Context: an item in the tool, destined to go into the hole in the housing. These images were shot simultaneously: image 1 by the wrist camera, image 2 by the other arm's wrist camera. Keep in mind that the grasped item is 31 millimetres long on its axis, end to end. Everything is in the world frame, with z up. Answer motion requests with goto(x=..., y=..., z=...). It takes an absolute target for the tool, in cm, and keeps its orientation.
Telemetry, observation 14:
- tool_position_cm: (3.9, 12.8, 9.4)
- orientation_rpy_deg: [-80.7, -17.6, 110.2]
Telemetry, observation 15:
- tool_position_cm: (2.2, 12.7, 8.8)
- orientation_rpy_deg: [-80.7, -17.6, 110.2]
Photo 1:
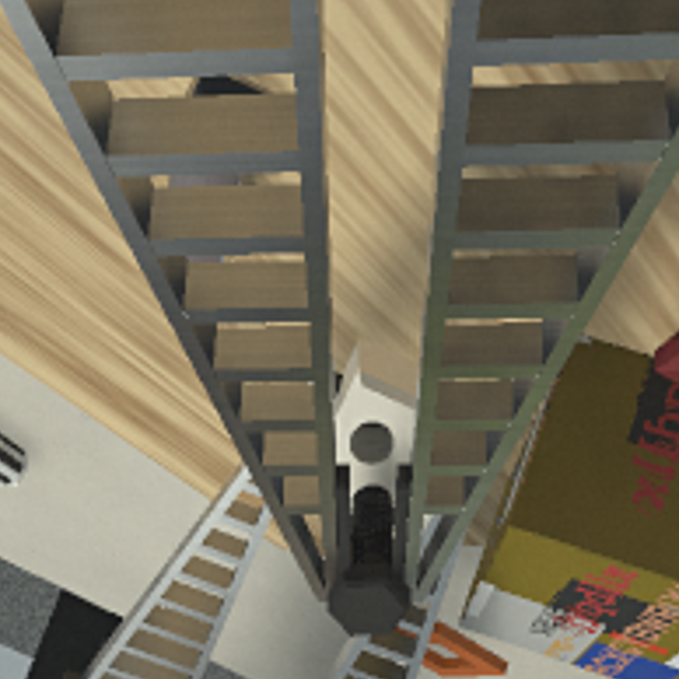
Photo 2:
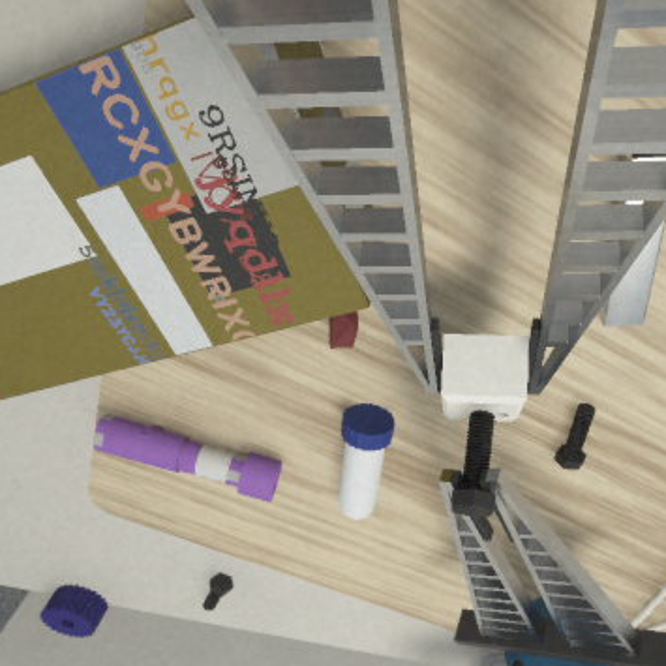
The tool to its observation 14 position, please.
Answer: goto(x=3.9, y=12.8, z=9.4)
